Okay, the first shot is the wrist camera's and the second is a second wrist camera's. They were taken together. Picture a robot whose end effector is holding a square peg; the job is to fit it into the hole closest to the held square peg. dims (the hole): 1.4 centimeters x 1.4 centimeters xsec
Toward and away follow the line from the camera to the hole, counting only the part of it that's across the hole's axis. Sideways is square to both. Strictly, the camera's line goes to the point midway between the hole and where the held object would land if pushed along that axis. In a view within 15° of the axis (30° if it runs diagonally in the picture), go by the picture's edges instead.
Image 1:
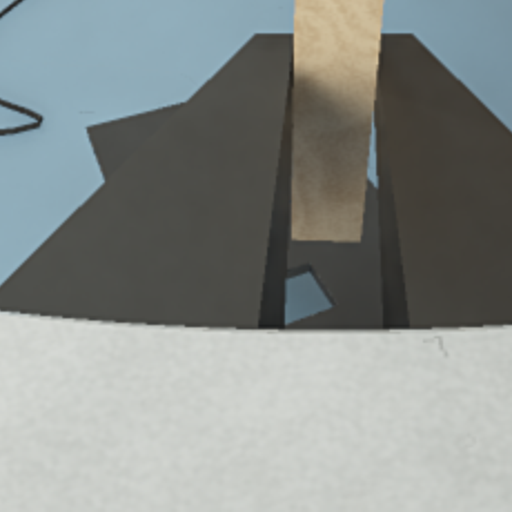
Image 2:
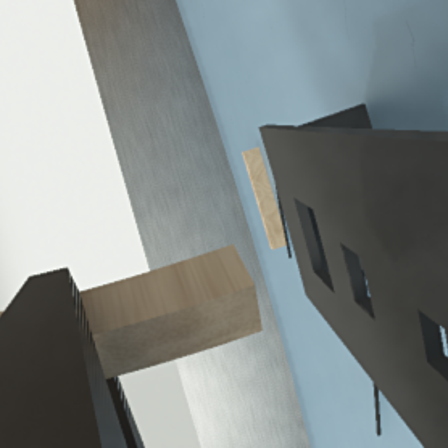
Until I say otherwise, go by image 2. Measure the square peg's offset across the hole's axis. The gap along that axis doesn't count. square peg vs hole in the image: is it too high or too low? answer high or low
high
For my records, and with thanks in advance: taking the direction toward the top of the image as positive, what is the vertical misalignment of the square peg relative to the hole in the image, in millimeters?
+6 mm
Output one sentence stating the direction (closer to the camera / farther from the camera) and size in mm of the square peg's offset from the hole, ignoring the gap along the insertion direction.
The square peg is 4 mm closer to the camera.
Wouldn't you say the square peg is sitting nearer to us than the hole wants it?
Yes
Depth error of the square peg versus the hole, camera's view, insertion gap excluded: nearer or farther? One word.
nearer
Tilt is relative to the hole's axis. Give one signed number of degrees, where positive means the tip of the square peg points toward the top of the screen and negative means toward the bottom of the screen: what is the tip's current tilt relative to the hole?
2
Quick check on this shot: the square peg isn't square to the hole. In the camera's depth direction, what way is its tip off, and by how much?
Away from the camera, 5°
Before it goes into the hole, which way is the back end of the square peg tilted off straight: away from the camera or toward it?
The back end is tilted 5° toward the camera.
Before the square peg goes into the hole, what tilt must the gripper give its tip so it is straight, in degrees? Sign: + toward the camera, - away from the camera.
+5°
